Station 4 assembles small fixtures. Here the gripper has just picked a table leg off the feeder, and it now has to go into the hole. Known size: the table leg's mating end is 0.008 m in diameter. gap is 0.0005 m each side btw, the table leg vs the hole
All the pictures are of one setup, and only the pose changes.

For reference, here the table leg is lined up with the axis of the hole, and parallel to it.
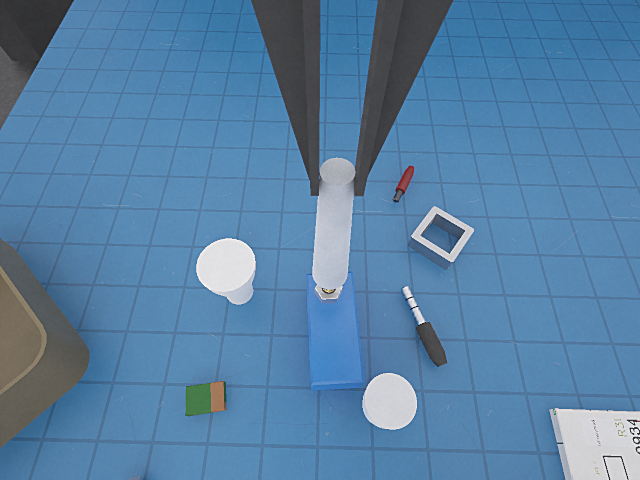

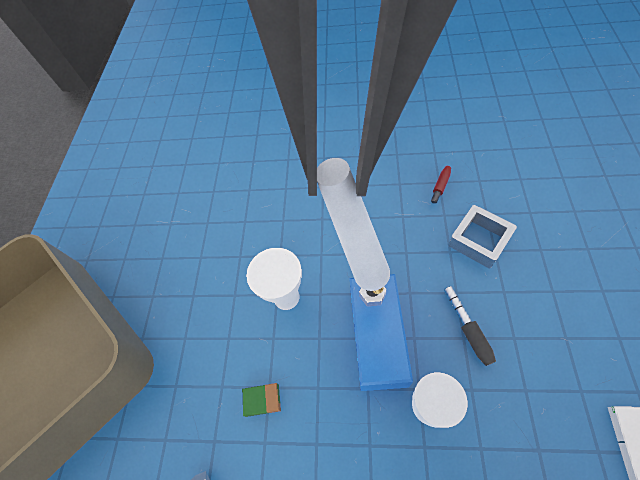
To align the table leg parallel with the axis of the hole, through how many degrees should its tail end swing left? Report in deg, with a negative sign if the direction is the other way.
-10
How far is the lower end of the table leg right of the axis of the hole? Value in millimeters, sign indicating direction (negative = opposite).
3
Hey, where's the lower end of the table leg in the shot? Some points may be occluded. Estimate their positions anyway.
[377, 288]
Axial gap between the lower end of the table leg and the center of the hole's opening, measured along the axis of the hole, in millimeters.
12 mm

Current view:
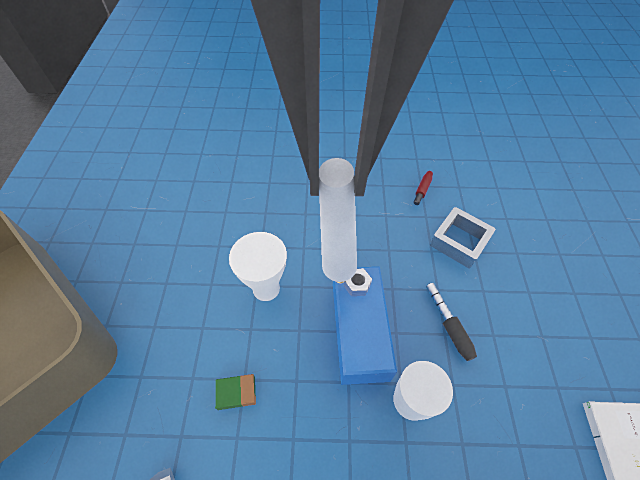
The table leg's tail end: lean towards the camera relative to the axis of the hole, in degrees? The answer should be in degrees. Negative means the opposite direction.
9
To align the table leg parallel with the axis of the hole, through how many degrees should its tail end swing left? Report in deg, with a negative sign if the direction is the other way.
-2
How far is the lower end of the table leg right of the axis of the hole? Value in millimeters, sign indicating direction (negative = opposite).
-12
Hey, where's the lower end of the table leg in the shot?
[340, 277]
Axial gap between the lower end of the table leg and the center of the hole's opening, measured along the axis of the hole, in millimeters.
1 mm

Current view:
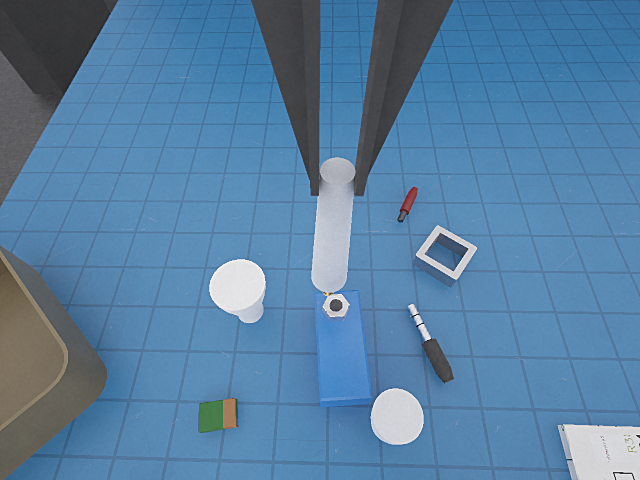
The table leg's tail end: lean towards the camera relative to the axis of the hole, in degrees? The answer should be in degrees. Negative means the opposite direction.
2
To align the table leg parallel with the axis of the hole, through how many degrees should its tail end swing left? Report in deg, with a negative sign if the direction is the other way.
2
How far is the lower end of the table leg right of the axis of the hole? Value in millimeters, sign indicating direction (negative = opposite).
-6
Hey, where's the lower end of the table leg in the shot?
[327, 290]
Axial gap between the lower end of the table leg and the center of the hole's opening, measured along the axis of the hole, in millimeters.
15 mm

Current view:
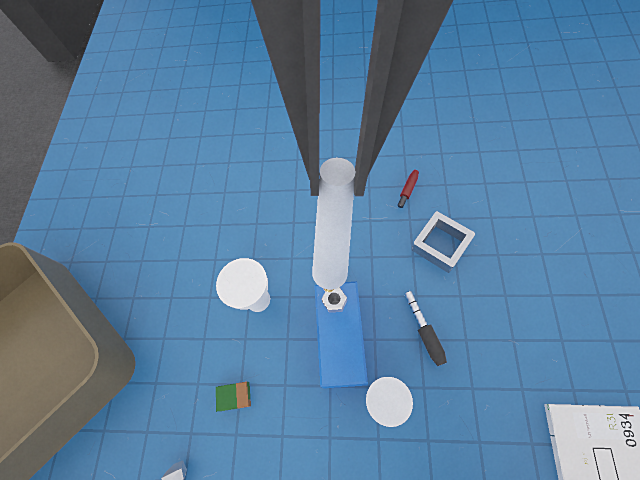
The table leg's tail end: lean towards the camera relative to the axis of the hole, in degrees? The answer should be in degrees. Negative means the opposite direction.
-3
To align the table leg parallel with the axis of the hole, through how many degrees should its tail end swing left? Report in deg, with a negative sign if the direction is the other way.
7
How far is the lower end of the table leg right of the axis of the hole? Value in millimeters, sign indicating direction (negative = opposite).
-1
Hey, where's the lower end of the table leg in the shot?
[328, 286]
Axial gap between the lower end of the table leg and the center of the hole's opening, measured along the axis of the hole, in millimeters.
Unclear from this far: roughly 11 to 40 mm. A closer look would help.

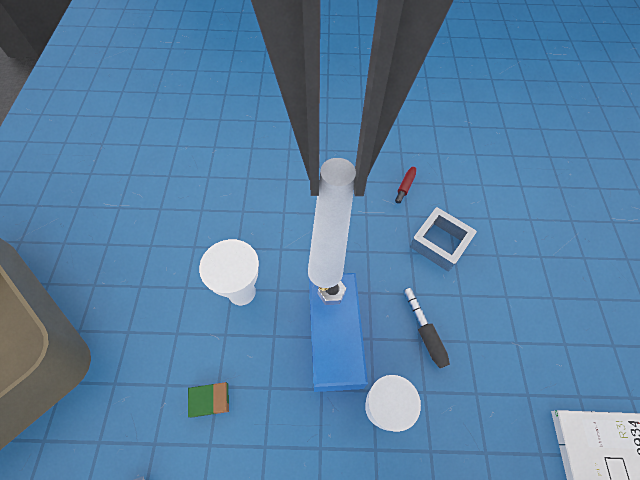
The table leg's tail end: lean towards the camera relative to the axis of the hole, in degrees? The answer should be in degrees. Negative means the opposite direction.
0
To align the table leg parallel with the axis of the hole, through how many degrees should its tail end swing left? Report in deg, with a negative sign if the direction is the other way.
1
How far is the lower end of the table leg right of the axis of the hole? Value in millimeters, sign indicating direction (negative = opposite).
-6
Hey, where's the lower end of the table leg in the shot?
[323, 285]
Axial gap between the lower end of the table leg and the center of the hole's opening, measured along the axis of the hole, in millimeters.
0 mm

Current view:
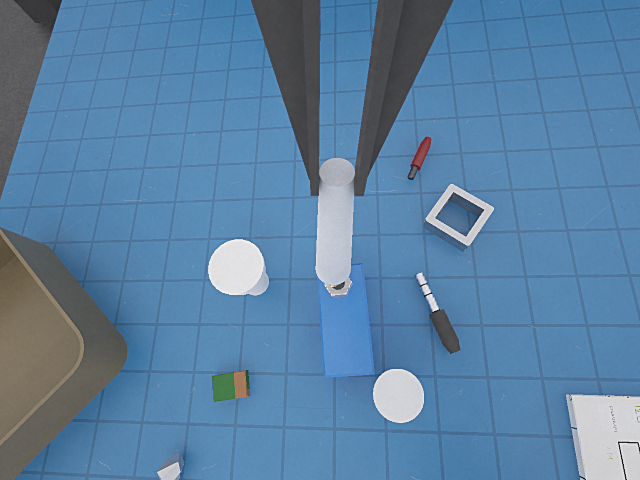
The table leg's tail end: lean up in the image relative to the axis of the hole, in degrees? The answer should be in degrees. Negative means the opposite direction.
8
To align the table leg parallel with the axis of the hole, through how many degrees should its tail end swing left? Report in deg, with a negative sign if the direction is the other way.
6
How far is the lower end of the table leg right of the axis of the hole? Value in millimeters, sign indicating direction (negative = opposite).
-3
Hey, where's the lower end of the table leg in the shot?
[332, 281]
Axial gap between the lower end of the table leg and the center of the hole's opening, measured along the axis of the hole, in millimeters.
Unclear when looking along the axis: roughly 0 to 11 mm. A side view would help.

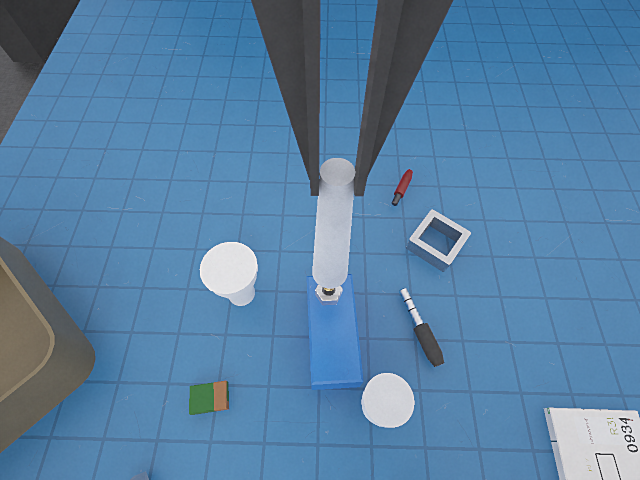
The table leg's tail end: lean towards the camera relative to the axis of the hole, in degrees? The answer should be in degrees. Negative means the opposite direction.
0
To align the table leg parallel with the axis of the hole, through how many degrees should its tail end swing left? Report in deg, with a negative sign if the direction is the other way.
0
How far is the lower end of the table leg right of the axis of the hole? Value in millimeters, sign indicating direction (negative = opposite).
0
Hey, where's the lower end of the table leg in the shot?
[328, 285]
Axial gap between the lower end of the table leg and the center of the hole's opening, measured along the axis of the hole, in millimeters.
7 mm
